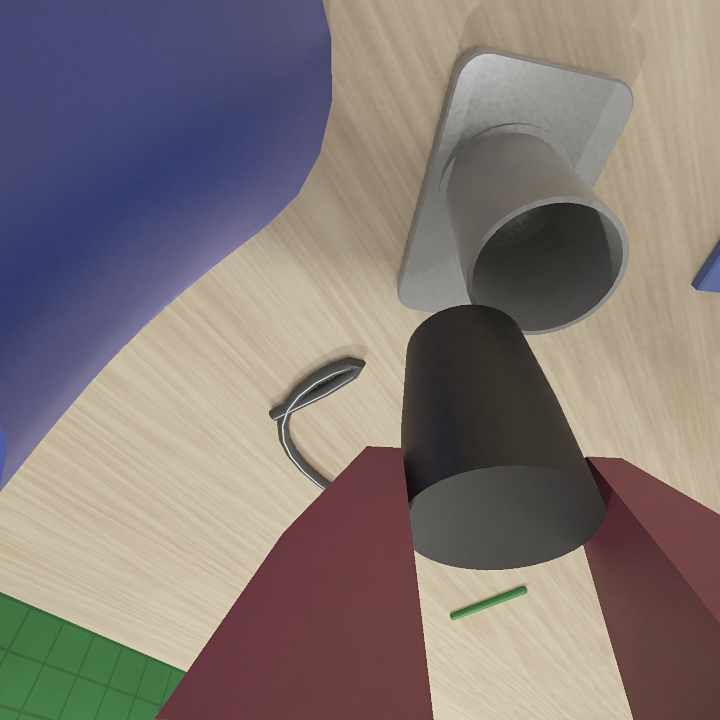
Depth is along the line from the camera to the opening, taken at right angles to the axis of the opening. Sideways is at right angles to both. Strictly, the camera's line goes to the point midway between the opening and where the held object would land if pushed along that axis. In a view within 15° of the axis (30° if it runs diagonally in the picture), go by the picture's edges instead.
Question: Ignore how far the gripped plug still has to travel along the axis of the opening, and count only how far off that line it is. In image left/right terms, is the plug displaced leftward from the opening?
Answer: Yes
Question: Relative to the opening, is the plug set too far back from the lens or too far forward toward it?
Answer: Too far back from the lens, 8.6 mm.
